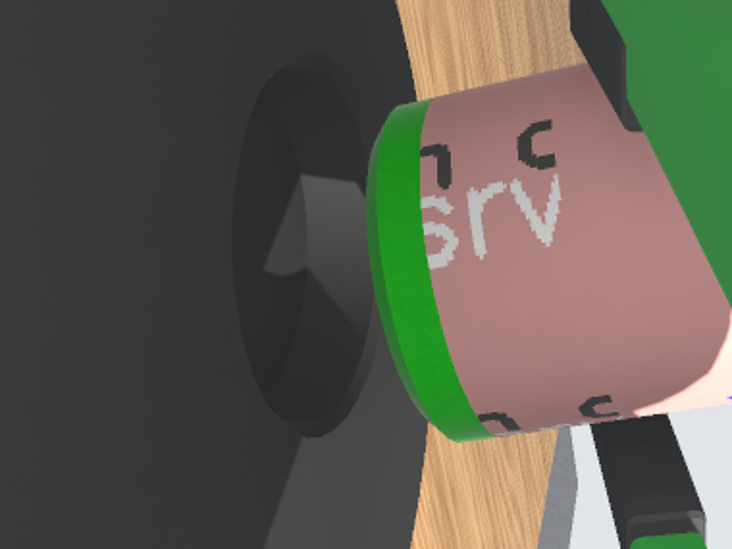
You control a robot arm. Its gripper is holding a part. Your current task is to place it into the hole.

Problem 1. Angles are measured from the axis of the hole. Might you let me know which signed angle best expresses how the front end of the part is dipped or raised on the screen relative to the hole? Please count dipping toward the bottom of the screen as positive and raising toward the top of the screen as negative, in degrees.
+9°

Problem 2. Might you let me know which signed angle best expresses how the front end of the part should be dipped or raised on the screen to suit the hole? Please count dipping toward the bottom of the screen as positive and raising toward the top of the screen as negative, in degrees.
-9°

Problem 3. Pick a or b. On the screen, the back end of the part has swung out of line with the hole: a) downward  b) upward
b

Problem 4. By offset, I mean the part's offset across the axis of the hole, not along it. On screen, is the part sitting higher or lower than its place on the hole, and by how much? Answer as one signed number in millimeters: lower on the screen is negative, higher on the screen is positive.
-4.2 mm

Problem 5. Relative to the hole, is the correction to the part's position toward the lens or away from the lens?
Toward the lens

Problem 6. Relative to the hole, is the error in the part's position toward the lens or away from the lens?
Away from the lens
